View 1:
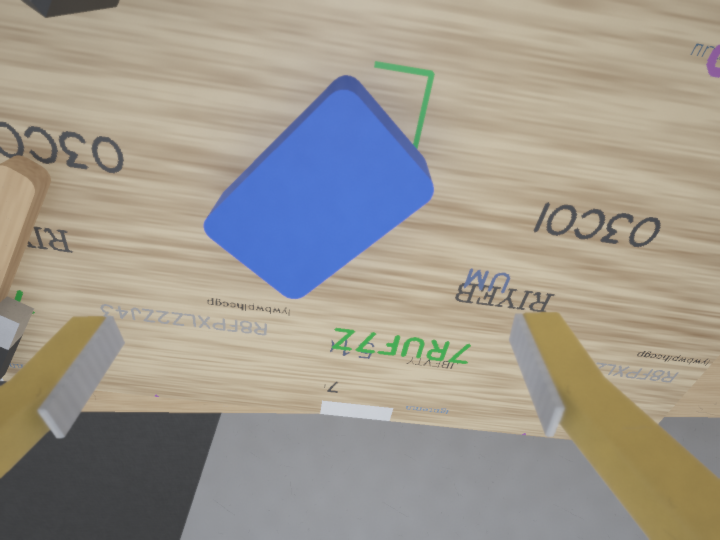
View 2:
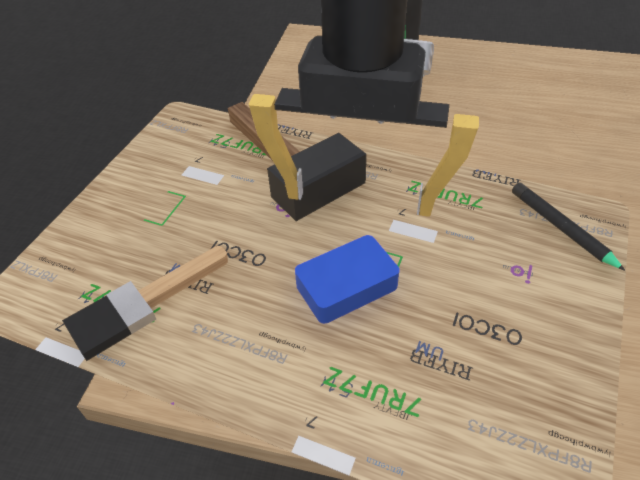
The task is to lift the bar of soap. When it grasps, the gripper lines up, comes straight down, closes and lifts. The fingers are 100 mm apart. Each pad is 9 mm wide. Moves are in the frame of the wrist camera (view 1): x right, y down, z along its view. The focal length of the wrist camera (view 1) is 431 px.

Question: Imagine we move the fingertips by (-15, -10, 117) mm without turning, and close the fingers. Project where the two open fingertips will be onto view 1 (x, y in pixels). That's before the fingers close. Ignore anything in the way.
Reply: (214, 279) and (403, 277)

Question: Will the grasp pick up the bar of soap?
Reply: No
